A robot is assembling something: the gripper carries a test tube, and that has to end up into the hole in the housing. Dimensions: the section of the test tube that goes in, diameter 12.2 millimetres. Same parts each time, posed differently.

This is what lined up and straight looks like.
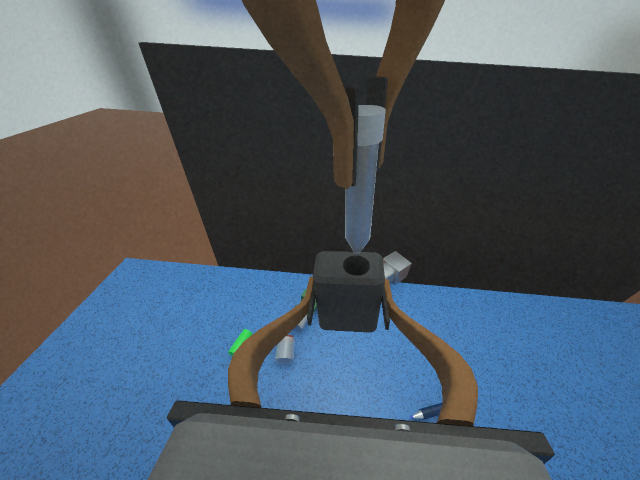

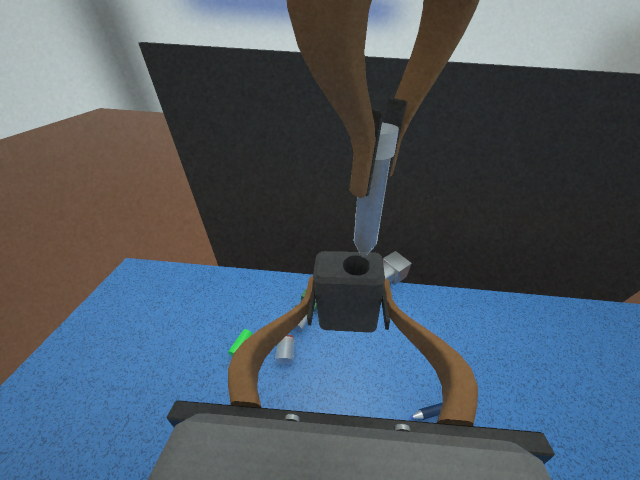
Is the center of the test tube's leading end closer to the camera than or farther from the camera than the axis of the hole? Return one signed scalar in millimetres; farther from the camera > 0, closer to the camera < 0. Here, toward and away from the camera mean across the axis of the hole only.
5
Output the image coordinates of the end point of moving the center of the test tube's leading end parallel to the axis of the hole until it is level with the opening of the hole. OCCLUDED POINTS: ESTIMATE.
(363, 258)

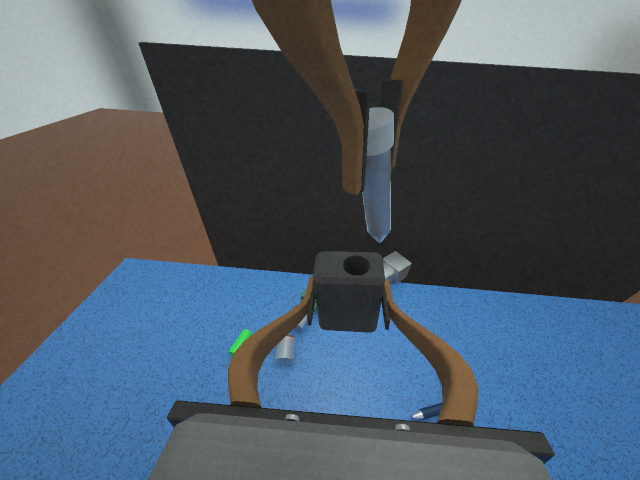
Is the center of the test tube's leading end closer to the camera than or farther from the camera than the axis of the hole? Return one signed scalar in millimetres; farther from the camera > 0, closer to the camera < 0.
11
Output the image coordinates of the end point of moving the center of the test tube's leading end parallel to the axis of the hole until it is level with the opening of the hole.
(378, 253)

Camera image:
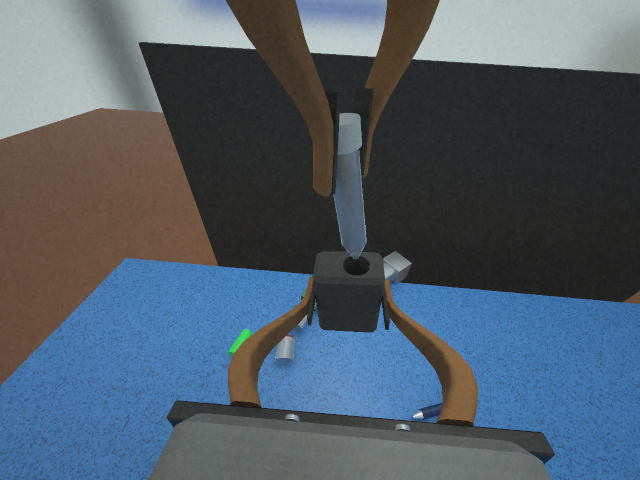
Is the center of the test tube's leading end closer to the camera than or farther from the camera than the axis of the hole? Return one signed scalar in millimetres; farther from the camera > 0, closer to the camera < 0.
-2
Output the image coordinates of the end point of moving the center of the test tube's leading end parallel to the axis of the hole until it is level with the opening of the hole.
(355, 267)

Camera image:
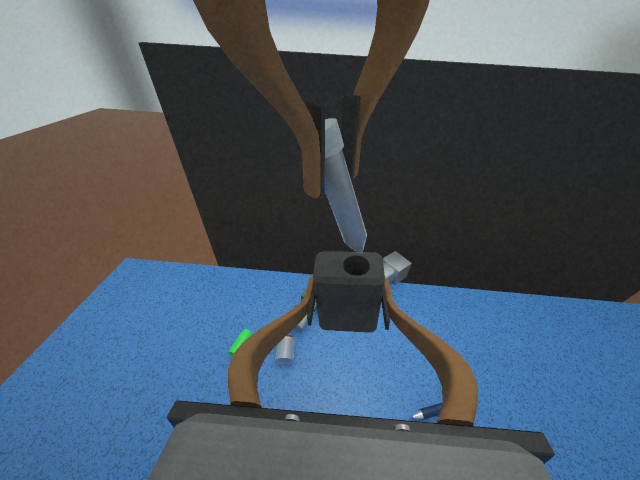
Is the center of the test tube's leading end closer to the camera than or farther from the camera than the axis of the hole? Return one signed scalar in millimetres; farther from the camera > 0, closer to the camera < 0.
4
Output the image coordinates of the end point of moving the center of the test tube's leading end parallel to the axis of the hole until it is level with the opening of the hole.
(359, 260)

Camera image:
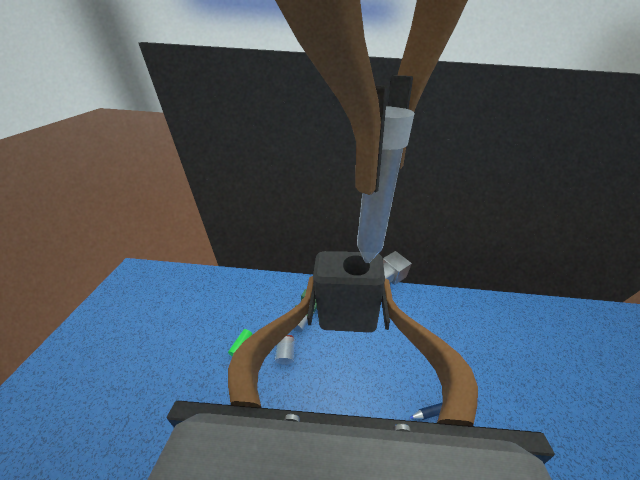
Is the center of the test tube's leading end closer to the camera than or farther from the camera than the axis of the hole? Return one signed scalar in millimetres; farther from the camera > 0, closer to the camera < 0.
-6
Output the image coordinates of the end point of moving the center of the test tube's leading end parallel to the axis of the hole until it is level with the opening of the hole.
(366, 274)
